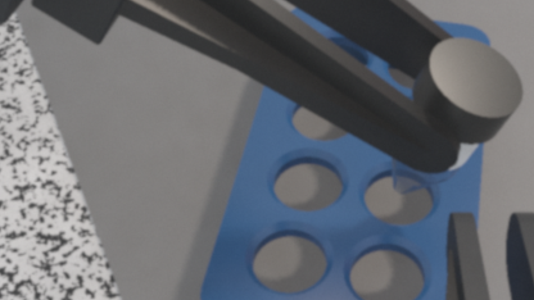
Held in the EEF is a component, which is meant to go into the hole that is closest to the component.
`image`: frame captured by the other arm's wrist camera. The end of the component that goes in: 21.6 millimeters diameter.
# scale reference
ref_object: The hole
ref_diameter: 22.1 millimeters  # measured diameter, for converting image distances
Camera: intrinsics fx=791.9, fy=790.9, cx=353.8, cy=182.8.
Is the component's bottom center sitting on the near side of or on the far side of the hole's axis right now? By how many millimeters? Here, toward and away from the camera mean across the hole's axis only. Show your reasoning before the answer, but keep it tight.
Bottom at [401, 186], hole at [399, 192]
Gap along the axis ≈ 7.7 mm
Pushed straight in, it lands at [399, 201]
Its miss has a component of 9.2 px to the near side
Scale that way ≈ 2.55 px/mm
Offset = 9.2 / 2.55 = 3.6 mm
Final answer: Near side, 3.6 mm

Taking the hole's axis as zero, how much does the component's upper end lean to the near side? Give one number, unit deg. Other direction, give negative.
0
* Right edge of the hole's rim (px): [434, 197]
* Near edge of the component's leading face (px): [400, 193]
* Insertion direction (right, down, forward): [-0.04, 0.61, 0.79]
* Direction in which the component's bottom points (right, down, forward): [-0.32, 0.54, 0.78]
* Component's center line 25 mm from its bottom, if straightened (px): [408, 132]
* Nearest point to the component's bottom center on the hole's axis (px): [401, 177]
